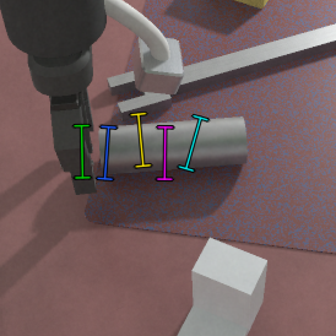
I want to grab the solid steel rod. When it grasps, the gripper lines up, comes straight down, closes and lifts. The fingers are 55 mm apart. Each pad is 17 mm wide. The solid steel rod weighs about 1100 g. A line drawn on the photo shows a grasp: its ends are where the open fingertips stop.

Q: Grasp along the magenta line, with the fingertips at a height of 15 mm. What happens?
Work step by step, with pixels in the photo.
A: Open fingertips: (165, 127) and (164, 179)
Way in: clear.
The fingers overlap it by 24 mm from their tips.
Width at the pads: 40 mm
Once gripped, the pads press on it head-on.
Weight: about 1100 g
Center of mass: (173, 145), 7 mm horizontally from the middle of where it's gripped
The pads can hold that.
Answer: It's held firmly, and lifts cleanly.
